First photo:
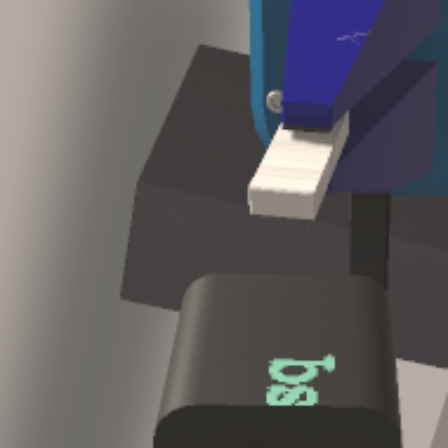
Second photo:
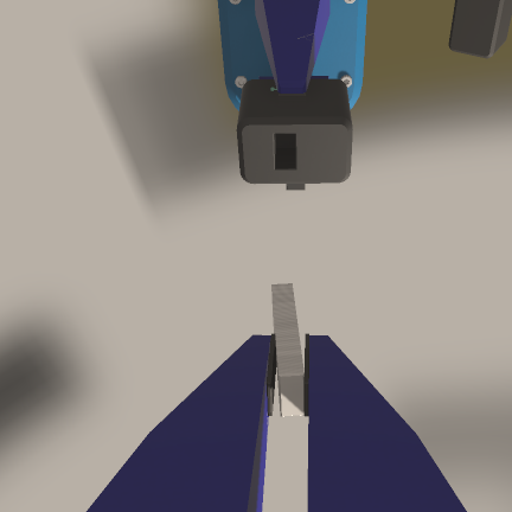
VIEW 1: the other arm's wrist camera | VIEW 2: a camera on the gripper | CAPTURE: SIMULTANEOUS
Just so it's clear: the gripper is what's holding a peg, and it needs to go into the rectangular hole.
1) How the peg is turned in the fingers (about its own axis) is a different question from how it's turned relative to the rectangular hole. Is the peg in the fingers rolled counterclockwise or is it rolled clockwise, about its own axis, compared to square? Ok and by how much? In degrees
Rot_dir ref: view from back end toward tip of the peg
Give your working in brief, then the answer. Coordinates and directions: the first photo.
Across its tip, its midline runs from [248, 201] to [313, 207]
Square in the fingers, that would run from [248, 201] to [313, 206]
So it's rolled about 1° counterclockwise
Answer: 1° counterclockwise
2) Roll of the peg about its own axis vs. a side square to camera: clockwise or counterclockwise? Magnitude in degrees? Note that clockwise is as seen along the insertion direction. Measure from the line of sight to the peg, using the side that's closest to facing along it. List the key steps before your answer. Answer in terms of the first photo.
Across its tip, its midline runs from [248, 201] to [313, 207]
Square to the camera, that would run from [250, 190] to [311, 218]
So it's rolled about 22° clockwise
Answer: 22° clockwise
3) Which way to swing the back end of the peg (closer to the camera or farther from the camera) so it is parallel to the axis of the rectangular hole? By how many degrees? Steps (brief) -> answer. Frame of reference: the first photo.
Tip at [281, 204]
20 mm back along its center line: [306, 148]
If it were straight, that would be at [285, 156]
The difference has a component of 9.6 px closer to the camera
At about 5.56 px/mm, that's 9.6 / 5.56 = 1.7 mm
Its back end leans asin(1.7 / 20) = 5° that way, so its tip points farther from the camera
Answer: 5° farther
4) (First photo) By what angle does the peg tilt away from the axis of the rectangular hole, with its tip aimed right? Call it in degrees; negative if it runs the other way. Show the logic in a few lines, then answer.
Tip at [281, 204]
20 mm back along its center line: [306, 148]
If it were straight, that would be at [285, 156]
The difference has a component of 20.0 px right
At about 5.91 px/mm, that's 20.0 / 5.91 = 3.4 mm
Its back end leans asin(3.4 / 20) = 10° that way, so its tip points left
Answer: -10
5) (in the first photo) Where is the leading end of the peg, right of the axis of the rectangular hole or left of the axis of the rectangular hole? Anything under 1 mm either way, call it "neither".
left
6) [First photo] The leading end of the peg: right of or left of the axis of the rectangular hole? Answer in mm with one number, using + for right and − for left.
-3.9
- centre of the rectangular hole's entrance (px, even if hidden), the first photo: [295, 423]
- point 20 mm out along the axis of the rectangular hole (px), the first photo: [299, 337]
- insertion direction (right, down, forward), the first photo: [-0.01, 0.51, -0.86]
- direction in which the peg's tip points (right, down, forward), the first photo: [-0.18, 0.56, -0.81]
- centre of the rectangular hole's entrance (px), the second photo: [284, 152]
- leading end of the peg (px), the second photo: [282, 302]
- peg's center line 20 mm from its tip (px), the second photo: [287, 354]
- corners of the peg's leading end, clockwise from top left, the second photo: [271, 283], [292, 282], [293, 320], [273, 321]
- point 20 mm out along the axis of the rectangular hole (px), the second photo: [284, 188]
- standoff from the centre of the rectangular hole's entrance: 61.8 mm
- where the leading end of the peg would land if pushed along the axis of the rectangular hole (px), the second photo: [285, 163]
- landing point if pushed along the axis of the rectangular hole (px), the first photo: [261, 423]
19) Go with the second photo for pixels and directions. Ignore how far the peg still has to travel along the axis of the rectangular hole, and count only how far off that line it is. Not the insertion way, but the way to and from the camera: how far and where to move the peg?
3.9 mm closer to the camera
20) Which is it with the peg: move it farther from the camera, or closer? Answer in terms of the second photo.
Move it closer to the camera, 3.9 mm.
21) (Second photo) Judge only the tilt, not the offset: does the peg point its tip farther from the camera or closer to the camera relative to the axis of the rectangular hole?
farther
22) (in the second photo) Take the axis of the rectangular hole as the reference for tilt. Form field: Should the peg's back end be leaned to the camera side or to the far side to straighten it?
The back end should be leaned 10° to the far side.
